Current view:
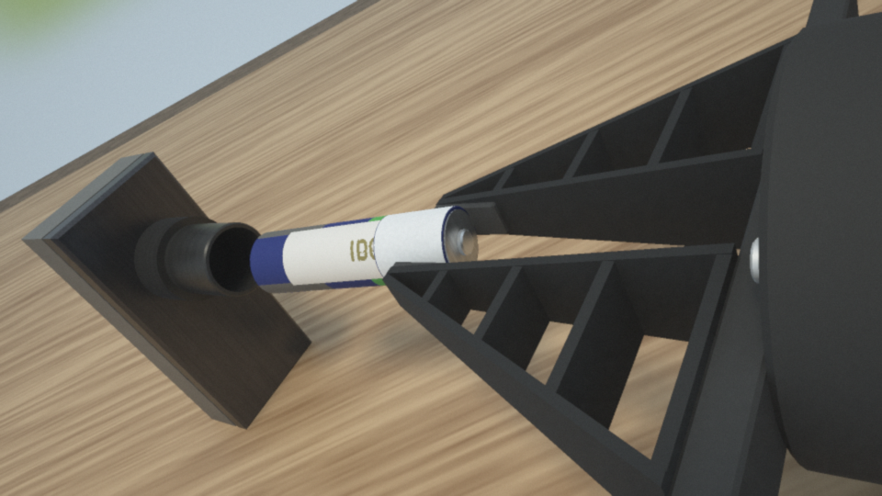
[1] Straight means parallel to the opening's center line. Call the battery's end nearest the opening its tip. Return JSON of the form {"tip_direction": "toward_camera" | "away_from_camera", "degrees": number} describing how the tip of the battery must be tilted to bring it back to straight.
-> {"tip_direction": "away_from_camera", "degrees": 9}
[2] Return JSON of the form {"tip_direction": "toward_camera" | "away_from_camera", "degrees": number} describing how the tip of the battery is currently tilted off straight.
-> {"tip_direction": "toward_camera", "degrees": 9}
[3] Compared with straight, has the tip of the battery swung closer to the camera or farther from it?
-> closer
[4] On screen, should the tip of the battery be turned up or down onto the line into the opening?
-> up
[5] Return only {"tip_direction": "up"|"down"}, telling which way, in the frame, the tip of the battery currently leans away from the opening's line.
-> {"tip_direction": "down"}
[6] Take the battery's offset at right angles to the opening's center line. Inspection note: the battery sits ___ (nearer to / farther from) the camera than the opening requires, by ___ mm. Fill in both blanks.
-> Farther from, 1 mm
